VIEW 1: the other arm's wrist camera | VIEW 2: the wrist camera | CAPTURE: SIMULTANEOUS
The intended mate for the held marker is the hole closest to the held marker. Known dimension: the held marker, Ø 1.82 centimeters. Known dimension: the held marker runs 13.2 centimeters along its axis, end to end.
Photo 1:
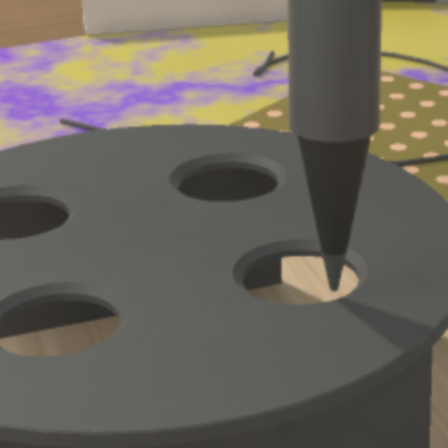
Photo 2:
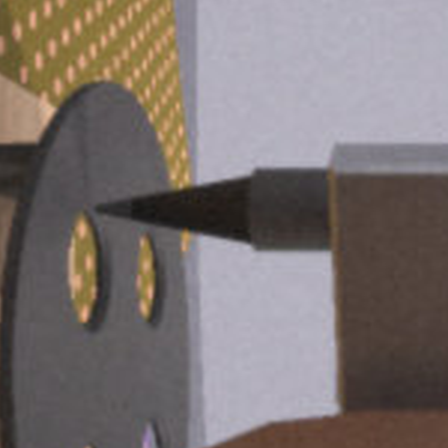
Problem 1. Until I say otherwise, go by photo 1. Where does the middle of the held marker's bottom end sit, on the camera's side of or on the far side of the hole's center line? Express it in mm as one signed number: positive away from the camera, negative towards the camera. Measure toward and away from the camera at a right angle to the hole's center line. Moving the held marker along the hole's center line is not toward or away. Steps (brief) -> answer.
Photo 1: leading end at [333, 289], hole at [300, 270]
Photo 2: leading end at [95, 208], hole at [92, 269]
Let g be the gap along the axis, d the offset away from photo 1's camera, and s the offset to the right in photo 1
s ≈ 7.1 mm
In photo 1 it looks -4.2 mm out along the axis: 0.88 g + 0.48 d - 0.01 s = -4.2
In photo 2 it looks -13.5 mm across the axis (down is positive): 0.92 d - 0.39 s = -13.5
Solving: g = 1.7 mm, d = -11.7 mm
=> -11.7
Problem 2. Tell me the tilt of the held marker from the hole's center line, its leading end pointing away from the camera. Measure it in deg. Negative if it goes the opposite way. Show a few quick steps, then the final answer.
If it were straight, the held marker would be seen about 60° from end-on
It's seen about 62° from end-on
Its back end leans 62 - 60 = 2° away from the camera, so its leading end points towards the camera
=> -2
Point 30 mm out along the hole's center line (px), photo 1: [298, 144]
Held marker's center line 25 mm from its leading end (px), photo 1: [334, 180]
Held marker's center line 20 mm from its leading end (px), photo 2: [180, 209]
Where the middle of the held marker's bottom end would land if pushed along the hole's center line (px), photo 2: [89, 209]
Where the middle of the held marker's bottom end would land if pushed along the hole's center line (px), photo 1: [334, 296]
